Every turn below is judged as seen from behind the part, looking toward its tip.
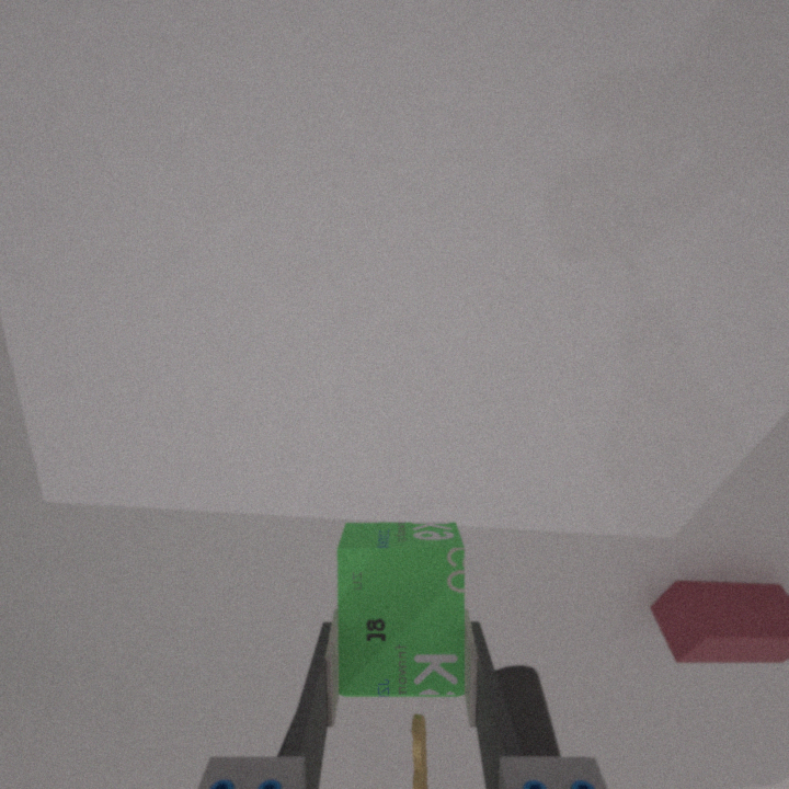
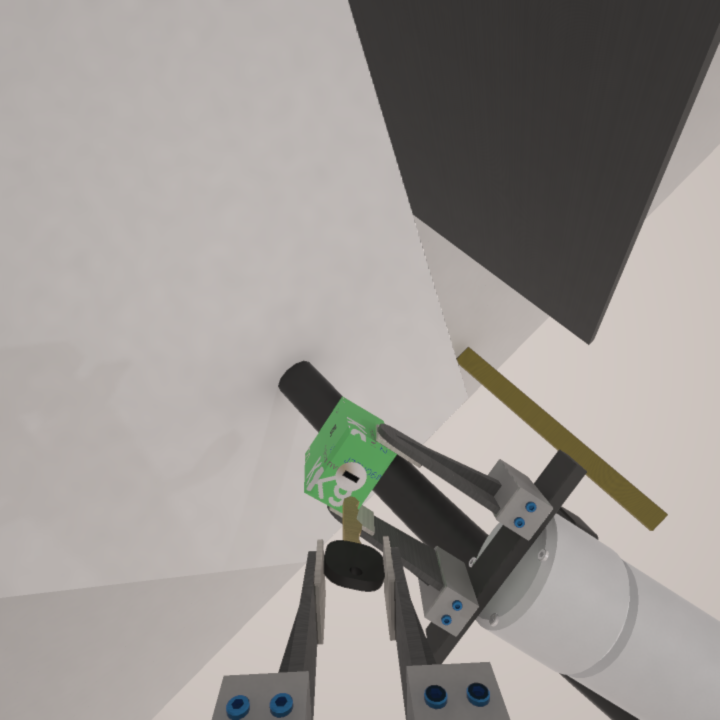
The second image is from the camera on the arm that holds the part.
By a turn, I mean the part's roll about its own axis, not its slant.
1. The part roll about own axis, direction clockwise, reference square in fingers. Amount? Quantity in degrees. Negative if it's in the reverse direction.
16.1
